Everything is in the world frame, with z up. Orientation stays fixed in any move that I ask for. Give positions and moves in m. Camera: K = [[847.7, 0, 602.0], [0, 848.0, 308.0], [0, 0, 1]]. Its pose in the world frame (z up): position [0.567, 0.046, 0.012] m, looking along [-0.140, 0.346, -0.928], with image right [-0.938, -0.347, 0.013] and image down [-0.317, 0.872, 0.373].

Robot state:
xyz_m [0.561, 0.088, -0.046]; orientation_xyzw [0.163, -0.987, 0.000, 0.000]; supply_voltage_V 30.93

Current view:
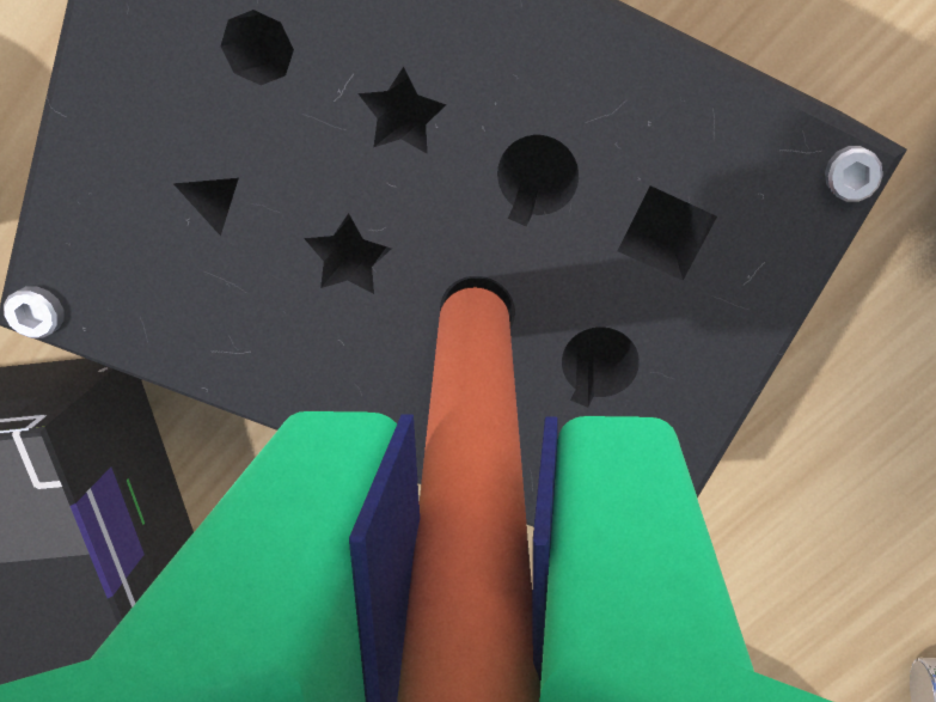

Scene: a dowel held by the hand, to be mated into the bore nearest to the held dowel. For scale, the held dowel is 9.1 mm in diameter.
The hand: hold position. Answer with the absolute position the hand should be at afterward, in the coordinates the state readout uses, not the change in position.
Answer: [0.561, 0.088, -0.046]
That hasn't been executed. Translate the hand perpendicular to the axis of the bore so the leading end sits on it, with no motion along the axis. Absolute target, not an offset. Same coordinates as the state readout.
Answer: [0.561, 0.088, -0.046]
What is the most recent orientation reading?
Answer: [0.163, -0.987, 0.000, 0.000]
